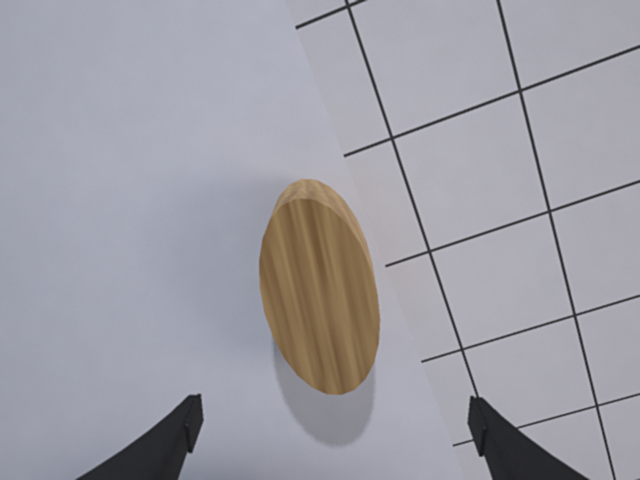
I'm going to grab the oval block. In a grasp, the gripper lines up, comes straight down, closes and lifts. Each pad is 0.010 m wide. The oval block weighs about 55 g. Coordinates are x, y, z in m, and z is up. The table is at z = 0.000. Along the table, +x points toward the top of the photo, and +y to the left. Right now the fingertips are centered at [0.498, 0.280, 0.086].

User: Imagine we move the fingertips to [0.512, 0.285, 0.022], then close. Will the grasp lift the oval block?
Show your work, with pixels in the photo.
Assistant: Open fingertips: [224, 275] and [419, 276]
Their height above the table: 0.022 m
Way in: clear.
The fingers overlap it by 0.009 m from their tips.
Width at the pads: 0.044 m
Once gripped, the pads press on it head-on.
Weight: about 55 g
Center of mass: [321, 286], 0.008 m horizontally from the middle of where it's gripped
The pads can hold that.
Answer: Yes

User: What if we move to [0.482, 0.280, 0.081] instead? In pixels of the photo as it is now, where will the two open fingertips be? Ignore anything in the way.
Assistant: [210, 439] and [459, 442]

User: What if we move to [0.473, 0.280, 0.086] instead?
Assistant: [209, 474] and [460, 477]
